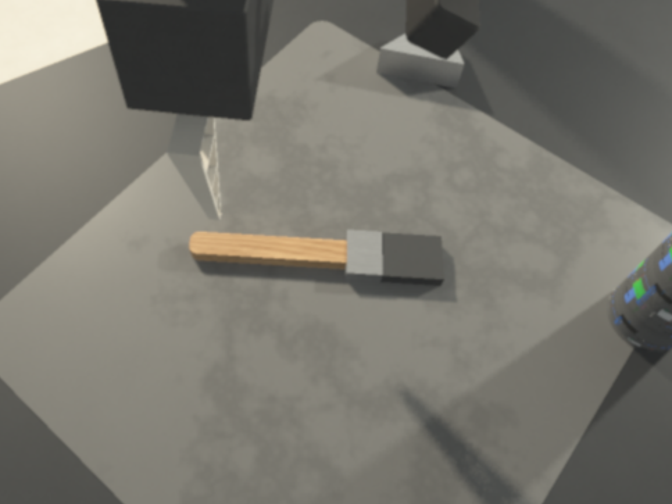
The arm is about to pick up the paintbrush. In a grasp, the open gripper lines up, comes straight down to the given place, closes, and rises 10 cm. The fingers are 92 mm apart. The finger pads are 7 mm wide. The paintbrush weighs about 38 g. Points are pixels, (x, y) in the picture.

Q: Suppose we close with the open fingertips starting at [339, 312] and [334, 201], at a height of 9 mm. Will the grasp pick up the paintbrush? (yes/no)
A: yes
